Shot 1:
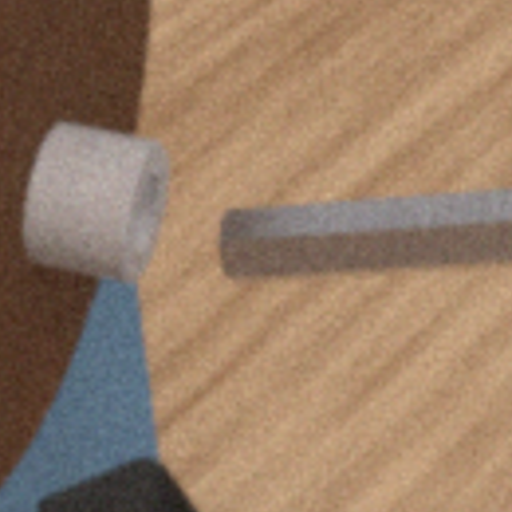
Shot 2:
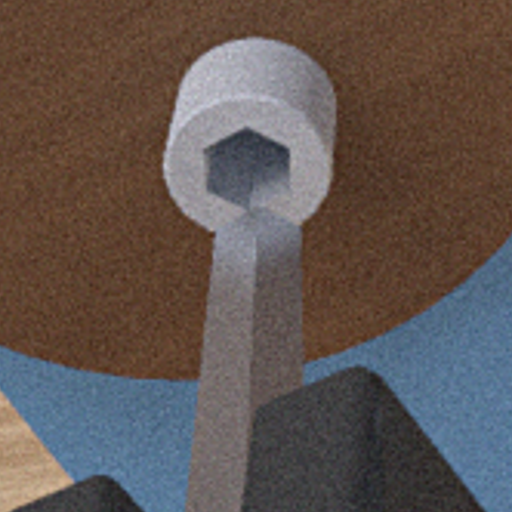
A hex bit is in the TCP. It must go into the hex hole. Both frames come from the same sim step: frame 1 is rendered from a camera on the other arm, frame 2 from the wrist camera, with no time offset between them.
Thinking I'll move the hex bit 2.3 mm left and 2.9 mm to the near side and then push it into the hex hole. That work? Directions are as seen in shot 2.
No. Swing the hex bit's rear end 15° to the far side, pivoting on its tip. Then make that move, and slide it straight in.
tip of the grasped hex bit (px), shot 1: (227, 248)
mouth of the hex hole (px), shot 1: (147, 212)
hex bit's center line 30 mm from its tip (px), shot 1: (469, 231)
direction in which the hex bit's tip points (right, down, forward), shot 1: [-0.96, 0.10, 0.27]
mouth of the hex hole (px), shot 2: (247, 169)
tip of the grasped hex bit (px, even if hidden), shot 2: (258, 249)
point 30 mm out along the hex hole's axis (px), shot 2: (221, 340)
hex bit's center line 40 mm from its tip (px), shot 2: (252, 407)
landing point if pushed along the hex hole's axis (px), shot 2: (266, 195)
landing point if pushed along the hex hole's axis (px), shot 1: (149, 231)
